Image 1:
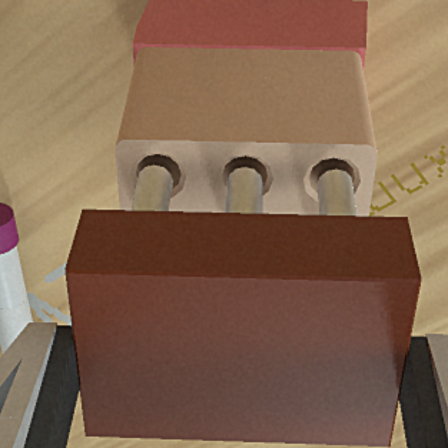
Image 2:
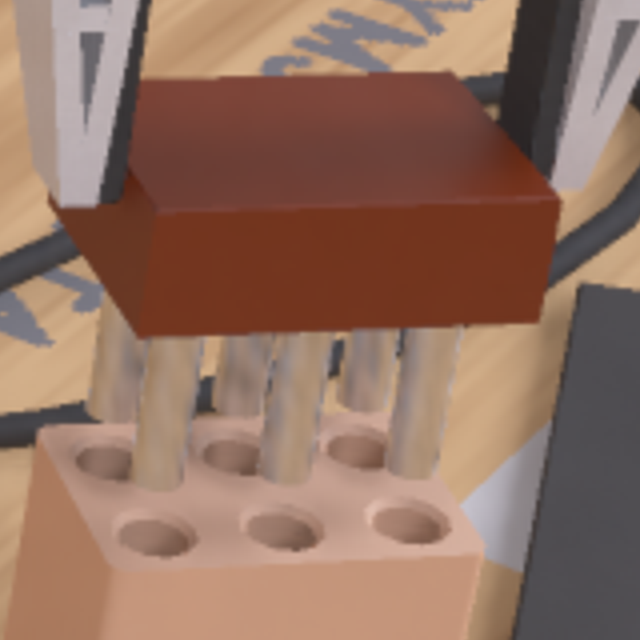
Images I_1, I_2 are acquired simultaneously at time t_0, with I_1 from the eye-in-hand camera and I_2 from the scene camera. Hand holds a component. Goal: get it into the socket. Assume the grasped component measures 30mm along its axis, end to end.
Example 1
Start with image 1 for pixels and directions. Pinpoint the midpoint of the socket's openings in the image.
(243, 214)
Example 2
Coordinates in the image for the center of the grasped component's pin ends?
(243, 221)
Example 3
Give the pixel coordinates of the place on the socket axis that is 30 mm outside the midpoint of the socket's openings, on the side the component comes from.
(239, 360)
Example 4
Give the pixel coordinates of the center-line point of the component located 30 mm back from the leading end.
(239, 364)
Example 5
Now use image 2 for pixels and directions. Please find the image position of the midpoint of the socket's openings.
(259, 488)
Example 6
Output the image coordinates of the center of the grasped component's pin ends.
(260, 439)
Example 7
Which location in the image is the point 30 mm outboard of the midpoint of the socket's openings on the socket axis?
(314, 201)
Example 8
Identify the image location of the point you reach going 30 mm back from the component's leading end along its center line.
(309, 140)
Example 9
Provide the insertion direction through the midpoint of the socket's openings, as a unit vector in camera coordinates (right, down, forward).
[-0.09, 0.87, 0.48]
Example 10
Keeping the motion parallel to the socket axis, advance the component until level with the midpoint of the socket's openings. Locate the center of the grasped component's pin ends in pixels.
(252, 478)
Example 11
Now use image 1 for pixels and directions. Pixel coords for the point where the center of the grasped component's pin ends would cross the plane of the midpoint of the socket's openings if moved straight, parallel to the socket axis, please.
(244, 204)
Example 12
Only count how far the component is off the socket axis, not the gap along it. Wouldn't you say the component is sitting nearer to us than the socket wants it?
Yes
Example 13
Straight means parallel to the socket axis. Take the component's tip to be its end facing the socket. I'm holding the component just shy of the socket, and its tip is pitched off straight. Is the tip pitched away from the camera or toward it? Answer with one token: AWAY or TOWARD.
AWAY
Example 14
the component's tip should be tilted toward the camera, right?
yes
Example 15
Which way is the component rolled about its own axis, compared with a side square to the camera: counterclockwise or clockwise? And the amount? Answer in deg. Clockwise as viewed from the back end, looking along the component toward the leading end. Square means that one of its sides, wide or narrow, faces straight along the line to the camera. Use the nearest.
0°
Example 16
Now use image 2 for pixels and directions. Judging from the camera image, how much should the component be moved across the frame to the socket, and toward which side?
1 mm toward the right
